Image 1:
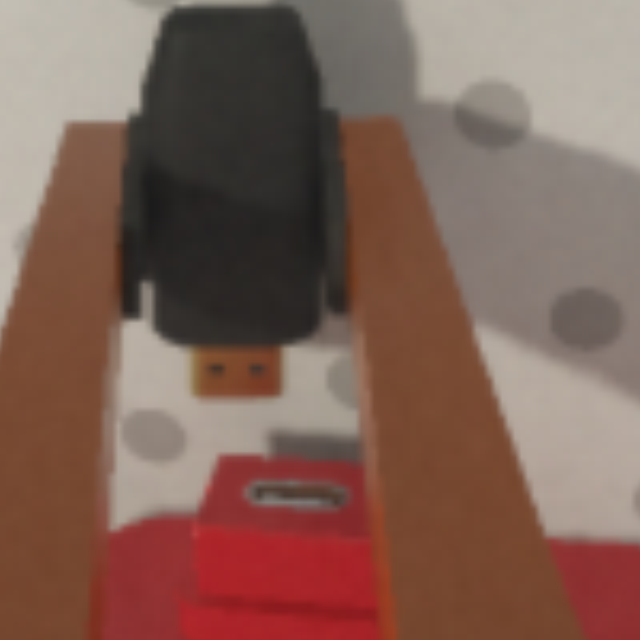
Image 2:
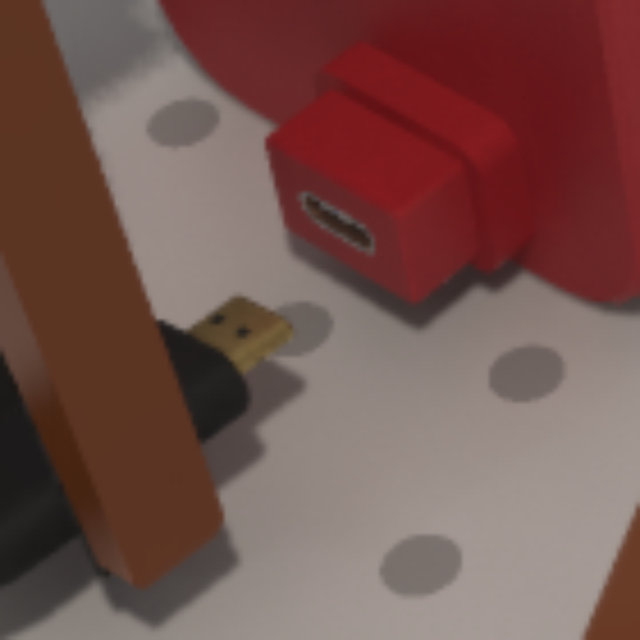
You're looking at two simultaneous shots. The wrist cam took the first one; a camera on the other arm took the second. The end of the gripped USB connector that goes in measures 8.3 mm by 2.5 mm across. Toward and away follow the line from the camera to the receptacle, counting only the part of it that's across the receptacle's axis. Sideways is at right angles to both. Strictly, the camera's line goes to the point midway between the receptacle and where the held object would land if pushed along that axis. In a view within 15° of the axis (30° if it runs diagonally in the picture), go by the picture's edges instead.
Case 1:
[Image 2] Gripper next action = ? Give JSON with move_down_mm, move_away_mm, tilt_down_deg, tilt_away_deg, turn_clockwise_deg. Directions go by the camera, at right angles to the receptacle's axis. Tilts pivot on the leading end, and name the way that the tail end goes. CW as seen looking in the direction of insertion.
{"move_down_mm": -2.5, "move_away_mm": 3.9, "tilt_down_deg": 2, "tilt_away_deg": -2, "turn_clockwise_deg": 13}
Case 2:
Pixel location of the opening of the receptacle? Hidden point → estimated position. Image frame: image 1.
(297, 494)
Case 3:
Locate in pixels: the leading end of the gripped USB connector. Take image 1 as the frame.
(237, 392)
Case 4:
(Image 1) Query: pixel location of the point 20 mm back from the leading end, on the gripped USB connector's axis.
(234, 198)
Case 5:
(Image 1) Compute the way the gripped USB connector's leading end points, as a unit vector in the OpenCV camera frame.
[0.01, 0.94, 0.35]
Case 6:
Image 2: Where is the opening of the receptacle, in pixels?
(338, 222)
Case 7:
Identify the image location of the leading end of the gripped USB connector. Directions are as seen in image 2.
(266, 315)
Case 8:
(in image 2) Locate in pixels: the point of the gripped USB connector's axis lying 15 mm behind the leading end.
(123, 417)
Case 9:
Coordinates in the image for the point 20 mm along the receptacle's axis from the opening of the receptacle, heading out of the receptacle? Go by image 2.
(162, 357)
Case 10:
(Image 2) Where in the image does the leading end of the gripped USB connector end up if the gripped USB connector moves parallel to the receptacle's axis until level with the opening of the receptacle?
(371, 233)
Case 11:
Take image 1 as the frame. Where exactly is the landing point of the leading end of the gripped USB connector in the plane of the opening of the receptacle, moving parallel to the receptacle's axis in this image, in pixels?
(245, 499)
